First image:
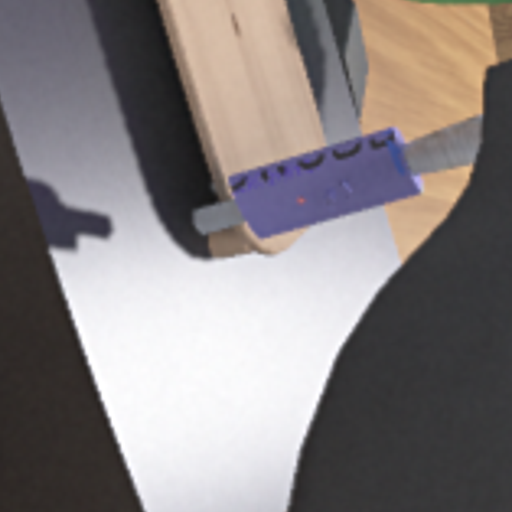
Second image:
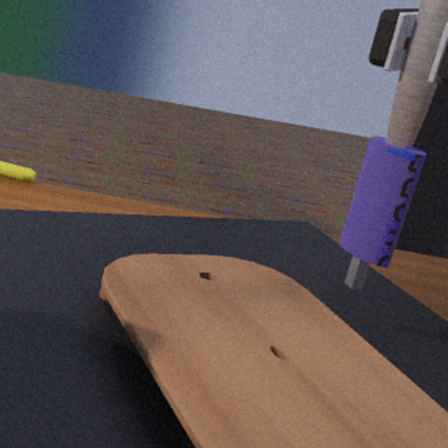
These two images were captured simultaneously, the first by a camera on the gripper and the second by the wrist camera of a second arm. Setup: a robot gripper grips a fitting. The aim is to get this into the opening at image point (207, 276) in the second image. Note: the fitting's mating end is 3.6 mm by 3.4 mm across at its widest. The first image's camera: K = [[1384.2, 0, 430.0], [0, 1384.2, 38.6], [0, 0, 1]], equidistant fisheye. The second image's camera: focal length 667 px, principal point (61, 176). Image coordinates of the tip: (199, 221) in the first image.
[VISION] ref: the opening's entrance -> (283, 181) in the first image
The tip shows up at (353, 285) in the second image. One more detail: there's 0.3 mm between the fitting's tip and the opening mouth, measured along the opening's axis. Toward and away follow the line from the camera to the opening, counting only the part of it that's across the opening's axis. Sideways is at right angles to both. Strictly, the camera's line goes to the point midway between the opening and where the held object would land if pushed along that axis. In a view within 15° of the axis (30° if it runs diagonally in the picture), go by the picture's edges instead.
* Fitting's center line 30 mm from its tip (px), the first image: (398, 163)
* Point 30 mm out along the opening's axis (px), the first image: (458, 142)
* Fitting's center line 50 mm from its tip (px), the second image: (427, 49)
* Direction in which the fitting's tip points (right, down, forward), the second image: [-0.09, 0.91, 0.39]
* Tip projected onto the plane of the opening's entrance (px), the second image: (353, 286)
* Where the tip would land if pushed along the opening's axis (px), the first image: (197, 221)

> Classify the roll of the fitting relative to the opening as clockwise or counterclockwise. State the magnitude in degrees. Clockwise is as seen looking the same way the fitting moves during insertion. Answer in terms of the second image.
Unclear from this view: probably between 3° counterclockwise and 34° counterclockwise. A closer look or another angle would help.

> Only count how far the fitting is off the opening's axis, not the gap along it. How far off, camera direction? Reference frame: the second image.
17 mm too far from the camera.

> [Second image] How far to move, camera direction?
17 mm toward the camera.

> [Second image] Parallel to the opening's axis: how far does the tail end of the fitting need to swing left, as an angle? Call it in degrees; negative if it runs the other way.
-1

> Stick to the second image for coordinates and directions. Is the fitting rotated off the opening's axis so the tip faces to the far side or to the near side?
Far side

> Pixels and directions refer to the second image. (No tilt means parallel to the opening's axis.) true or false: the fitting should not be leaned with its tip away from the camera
true
